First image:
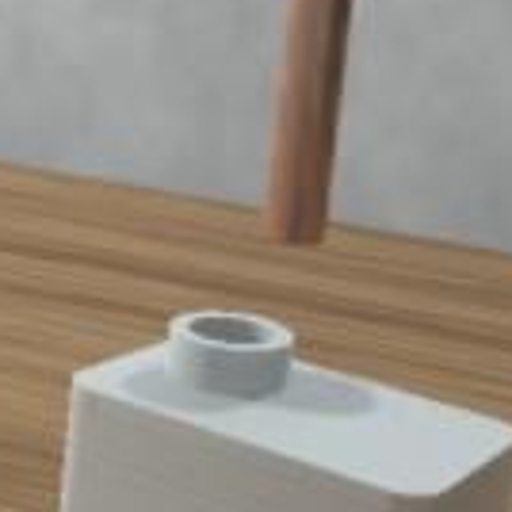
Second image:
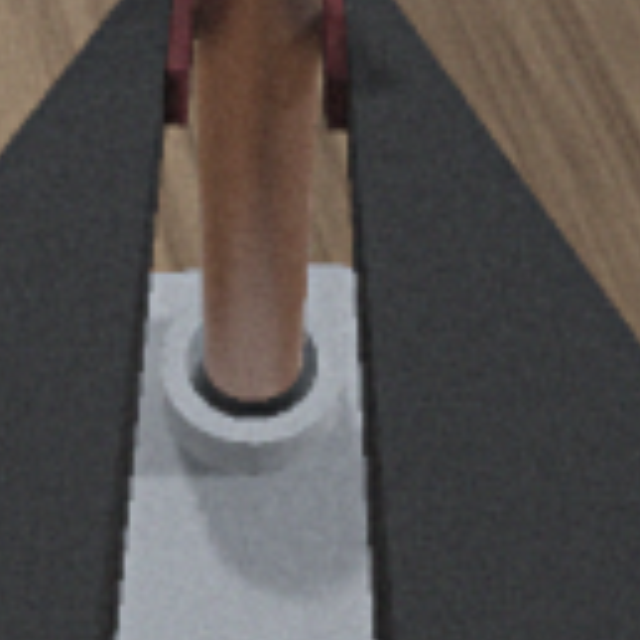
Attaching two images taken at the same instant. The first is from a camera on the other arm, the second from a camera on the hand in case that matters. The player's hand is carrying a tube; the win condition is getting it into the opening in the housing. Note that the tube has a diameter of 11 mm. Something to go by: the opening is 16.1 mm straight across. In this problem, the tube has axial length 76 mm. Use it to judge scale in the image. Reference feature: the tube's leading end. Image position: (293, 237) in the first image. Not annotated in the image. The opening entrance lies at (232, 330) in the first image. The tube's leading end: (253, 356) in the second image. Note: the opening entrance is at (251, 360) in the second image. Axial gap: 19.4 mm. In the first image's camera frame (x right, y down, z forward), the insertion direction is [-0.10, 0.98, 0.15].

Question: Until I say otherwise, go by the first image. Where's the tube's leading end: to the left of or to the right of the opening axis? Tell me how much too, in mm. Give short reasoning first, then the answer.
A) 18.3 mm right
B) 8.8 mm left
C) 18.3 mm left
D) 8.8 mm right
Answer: Tip at (293, 237), opening at (232, 330)
Gap along the axis ≈ 19.4 mm
Pushed straight in, it lands at (280, 345)
Its miss has a component of 50.0 px right
Scale that way ≈ 5.68 px/mm
Offset = 50.0 / 5.68 = 8.8 mm
Answer: D
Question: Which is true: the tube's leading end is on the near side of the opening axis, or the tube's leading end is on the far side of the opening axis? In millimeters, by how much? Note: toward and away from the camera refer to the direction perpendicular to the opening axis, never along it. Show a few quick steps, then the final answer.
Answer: The first image: tip at (293, 237), opening at (232, 330)
The second image: tip at (253, 356), opening at (251, 360)
Let g be the gap along the axis, d the offset away from the first image's camera, and s the offset to the right in the first image
s ≈ 8.8 mm
In the first image it looks 16.9 mm out along the axis: 0.96 g + 0.28 d - 0.01 s = 16.9
In the second image it looks 0.1 mm across the axis (right is positive): 0.83 d + 0.56 s = 0.1
Solving: g = 19.4 mm, d = -5.8 mm
Answer: near side, 5.8 mm
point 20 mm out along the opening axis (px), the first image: (244, 221)
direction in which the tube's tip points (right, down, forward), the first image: [-0.10, 0.98, 0.16]
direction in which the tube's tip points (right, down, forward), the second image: [0.01, 0.59, 0.81]
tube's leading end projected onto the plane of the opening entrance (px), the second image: (251, 438)
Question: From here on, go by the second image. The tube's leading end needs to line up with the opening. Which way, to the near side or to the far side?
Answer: far side
